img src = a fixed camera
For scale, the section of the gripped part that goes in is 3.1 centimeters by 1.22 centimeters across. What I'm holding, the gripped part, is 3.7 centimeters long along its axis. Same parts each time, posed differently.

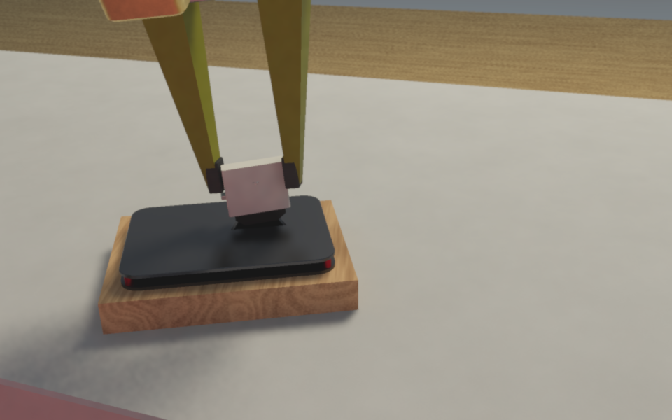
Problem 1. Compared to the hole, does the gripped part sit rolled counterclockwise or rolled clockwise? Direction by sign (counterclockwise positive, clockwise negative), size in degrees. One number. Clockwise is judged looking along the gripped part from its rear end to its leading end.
2
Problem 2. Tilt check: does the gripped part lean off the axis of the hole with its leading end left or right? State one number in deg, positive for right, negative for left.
5
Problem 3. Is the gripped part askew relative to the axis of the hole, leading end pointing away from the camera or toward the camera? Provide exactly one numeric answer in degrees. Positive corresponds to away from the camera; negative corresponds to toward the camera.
-5
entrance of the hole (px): [258, 222]

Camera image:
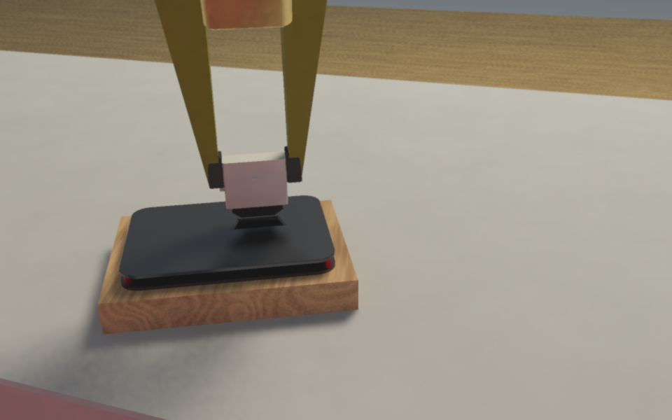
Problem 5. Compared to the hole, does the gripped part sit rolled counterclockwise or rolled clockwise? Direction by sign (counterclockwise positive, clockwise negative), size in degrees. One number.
0
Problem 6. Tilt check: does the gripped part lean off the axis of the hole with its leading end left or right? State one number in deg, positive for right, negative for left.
0
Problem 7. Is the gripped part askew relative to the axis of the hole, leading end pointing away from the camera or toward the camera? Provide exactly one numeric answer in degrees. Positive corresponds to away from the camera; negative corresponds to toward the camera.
0
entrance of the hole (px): [258, 222]

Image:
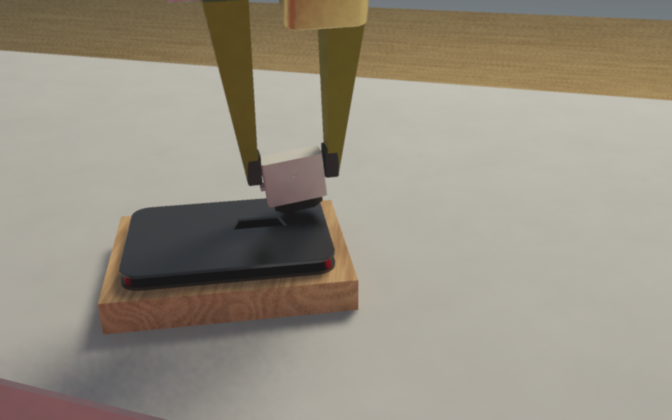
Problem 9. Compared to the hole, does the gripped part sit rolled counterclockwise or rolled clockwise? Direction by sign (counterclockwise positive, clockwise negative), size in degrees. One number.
5
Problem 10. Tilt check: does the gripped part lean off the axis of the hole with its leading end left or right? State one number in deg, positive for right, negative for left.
6
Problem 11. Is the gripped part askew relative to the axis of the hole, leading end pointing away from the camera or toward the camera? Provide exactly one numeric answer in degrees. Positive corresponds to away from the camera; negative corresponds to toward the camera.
5
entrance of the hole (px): [258, 222]

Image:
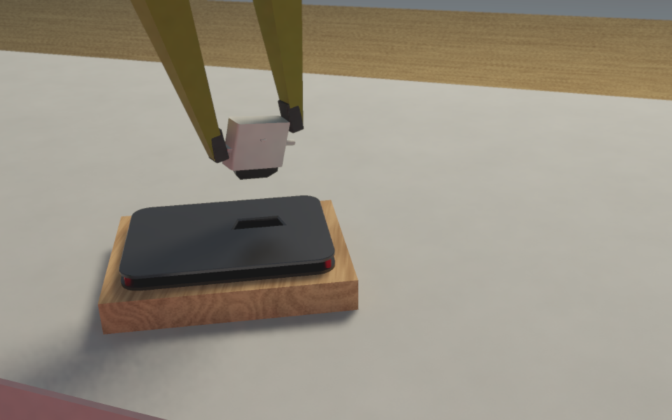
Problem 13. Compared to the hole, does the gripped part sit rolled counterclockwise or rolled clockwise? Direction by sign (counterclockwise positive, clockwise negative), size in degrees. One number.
29
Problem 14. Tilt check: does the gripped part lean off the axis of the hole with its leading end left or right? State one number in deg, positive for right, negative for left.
-13
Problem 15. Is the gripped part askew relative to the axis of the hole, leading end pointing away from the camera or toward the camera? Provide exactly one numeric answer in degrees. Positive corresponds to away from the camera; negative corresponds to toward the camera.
0
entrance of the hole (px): [258, 222]

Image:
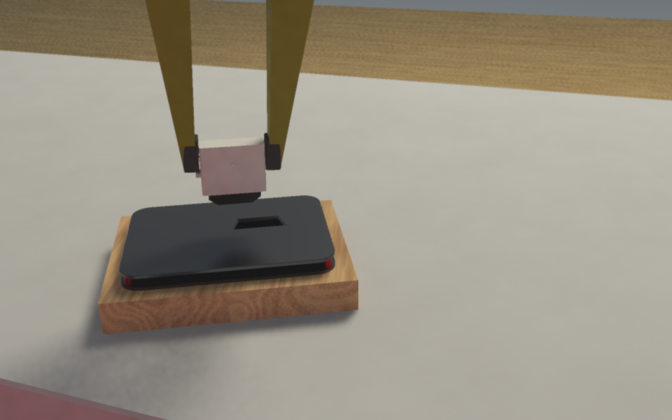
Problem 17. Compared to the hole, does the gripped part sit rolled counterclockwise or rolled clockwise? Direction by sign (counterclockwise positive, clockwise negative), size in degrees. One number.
3
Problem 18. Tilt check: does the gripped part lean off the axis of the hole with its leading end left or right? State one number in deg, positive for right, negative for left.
-1
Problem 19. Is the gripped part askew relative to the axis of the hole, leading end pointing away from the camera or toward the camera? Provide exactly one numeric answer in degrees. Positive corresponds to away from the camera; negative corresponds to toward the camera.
0
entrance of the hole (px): [258, 222]

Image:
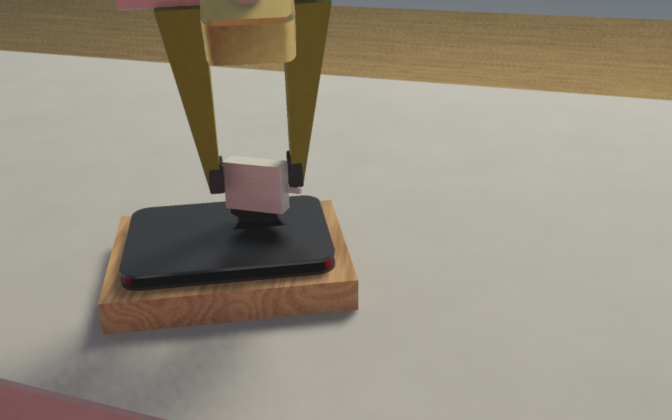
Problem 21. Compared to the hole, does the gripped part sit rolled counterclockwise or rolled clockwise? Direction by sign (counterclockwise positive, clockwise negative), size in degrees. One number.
-26
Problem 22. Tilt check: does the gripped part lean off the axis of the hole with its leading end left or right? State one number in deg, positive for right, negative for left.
-1
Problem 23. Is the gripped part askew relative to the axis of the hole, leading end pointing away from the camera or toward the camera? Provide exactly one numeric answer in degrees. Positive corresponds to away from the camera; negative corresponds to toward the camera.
-3
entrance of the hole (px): [258, 222]

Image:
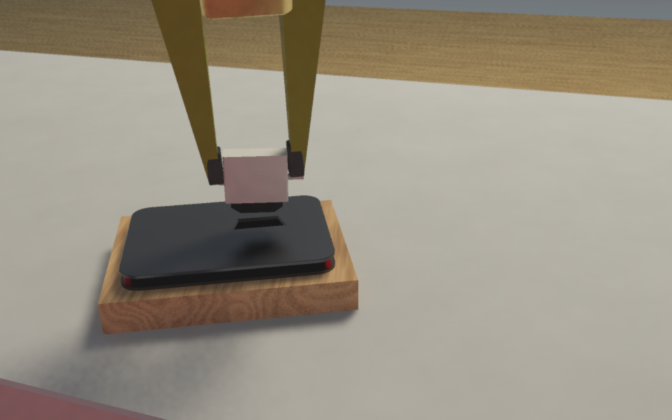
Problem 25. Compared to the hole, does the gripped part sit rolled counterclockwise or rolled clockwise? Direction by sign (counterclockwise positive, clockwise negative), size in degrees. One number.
-4
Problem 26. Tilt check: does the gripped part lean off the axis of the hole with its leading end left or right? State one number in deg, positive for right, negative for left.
-2
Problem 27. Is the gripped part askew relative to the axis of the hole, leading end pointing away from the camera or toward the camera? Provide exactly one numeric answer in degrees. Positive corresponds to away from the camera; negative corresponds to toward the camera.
0
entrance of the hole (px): [258, 222]

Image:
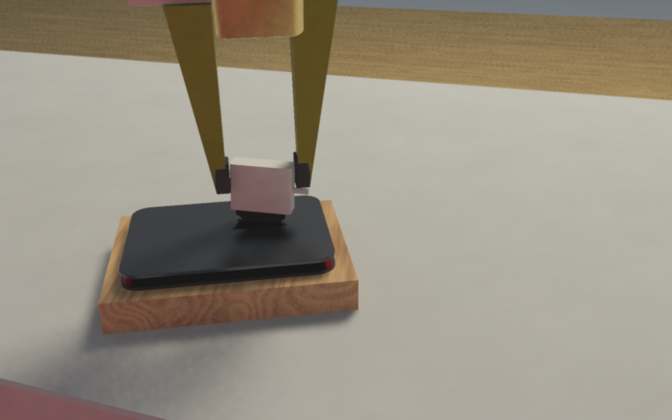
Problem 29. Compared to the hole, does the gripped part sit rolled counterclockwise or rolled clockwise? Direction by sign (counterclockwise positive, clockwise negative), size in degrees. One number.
-16
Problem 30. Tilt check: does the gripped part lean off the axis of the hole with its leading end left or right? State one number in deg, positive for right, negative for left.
-3
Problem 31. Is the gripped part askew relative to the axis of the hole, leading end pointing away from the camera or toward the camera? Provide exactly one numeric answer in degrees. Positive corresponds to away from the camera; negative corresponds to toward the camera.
-1
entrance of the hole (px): [258, 222]
